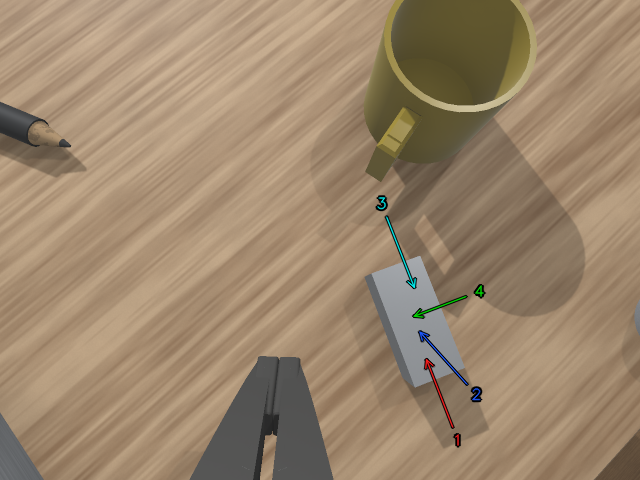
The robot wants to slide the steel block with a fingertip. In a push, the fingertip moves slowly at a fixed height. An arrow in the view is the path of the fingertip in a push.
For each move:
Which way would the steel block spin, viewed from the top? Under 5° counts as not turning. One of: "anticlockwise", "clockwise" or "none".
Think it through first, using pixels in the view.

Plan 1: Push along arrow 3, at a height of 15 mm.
Center of mass: (411, 318)
Path: (386, 216) to (414, 287)
Looking along the push, its line passes 9 mm left of the center of mass.
Pushing on the left turns it clockwise.
Answer: clockwise
